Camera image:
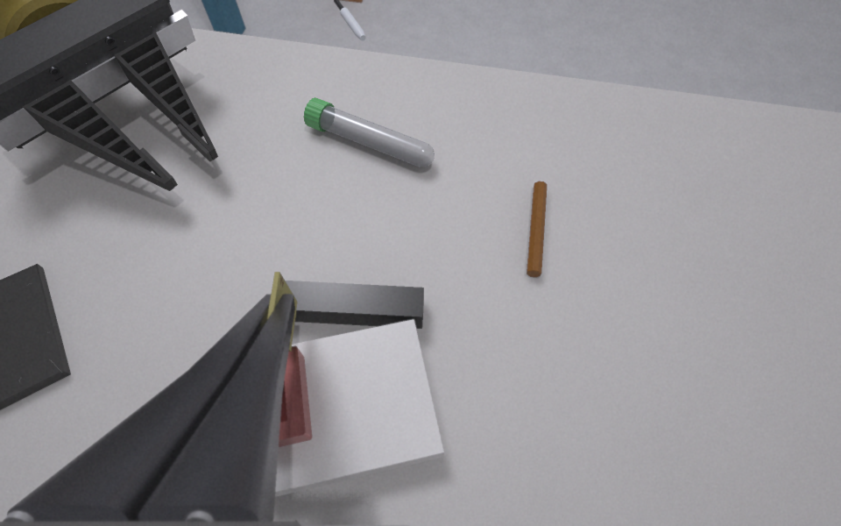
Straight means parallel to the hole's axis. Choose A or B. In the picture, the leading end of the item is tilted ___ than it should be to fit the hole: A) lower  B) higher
B
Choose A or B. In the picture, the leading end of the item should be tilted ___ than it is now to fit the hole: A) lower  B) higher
A
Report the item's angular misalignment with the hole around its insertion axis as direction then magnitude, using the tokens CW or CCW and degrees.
CW 12.3
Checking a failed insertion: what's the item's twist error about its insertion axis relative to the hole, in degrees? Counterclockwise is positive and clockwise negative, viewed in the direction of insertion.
-12.3°
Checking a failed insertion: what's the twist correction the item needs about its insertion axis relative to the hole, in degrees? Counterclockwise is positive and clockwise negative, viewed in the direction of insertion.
12.3°
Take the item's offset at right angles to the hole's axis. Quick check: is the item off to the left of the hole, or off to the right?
It's off to the right.
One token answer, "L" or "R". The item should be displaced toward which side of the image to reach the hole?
L
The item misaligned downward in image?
No
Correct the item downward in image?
Yes
